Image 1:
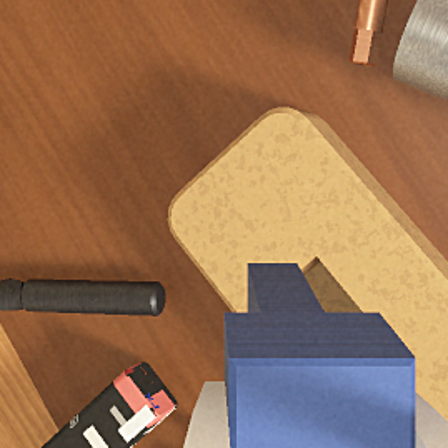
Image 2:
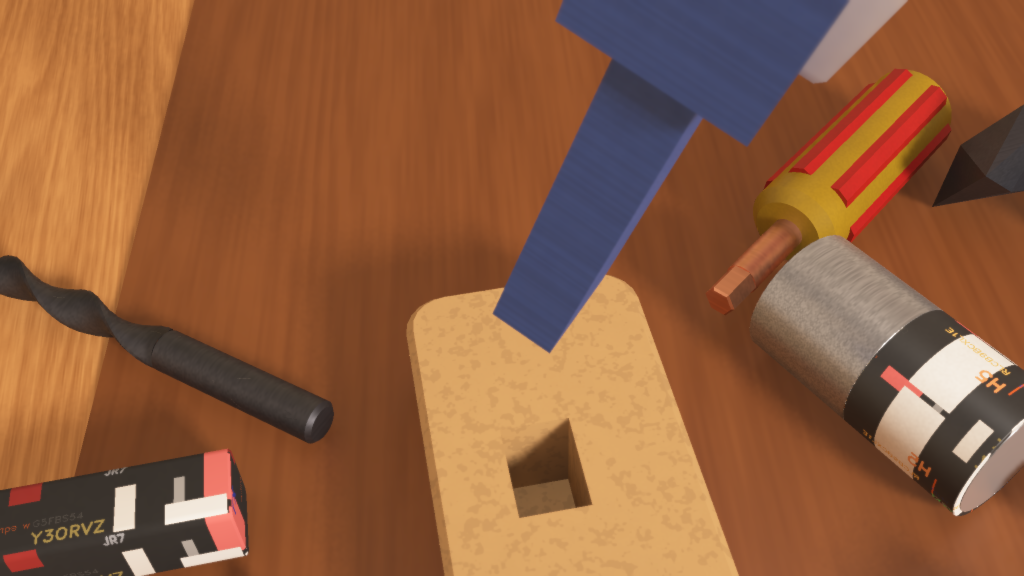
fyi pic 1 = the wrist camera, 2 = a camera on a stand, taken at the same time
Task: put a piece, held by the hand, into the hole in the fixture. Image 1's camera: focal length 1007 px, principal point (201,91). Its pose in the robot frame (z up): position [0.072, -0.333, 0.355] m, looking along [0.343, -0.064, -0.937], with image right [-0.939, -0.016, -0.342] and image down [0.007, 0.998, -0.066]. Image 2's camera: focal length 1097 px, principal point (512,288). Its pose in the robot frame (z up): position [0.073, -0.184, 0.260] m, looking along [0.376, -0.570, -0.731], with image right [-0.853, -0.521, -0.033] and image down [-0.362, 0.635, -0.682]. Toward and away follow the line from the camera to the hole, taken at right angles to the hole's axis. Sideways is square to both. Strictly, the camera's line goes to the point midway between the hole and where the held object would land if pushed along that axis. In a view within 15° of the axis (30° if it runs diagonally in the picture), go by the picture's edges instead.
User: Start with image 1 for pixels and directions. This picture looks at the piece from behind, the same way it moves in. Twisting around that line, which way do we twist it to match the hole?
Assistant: Counterclockwise.
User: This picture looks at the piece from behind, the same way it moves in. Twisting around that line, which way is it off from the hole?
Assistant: Clockwise.
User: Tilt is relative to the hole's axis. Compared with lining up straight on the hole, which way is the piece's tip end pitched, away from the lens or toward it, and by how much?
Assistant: Away from the lens, 16°
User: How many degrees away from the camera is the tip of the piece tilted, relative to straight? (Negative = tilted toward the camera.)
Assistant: 16°
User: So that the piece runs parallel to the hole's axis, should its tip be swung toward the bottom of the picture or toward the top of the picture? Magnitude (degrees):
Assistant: 13° down
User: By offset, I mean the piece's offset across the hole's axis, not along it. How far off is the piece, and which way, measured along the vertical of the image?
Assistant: 6.0 mm toward the top
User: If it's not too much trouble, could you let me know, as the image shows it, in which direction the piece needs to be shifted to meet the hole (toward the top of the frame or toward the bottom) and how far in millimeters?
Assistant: Toward the bottom of the frame, 6.0 mm
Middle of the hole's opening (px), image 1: (322,302)
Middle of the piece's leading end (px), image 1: (272,302)
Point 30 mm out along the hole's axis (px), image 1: (295,317)
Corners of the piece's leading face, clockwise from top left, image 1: (247,263), (297,263), (297,341), (247,341)
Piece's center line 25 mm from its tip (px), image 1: (280,326)
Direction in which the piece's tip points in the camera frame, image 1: [0.00, 0.00, 1.00]
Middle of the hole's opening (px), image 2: (544,466)
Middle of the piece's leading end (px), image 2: (548,296)
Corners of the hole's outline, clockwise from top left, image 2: (499,429), (568,417), (592,504), (519,518)
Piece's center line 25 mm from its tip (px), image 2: (589,222)
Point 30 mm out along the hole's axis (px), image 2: (543,374)
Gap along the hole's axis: 44.8 mm
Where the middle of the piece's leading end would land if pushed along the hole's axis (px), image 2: (550,442)
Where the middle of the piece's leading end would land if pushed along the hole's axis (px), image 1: (315,281)
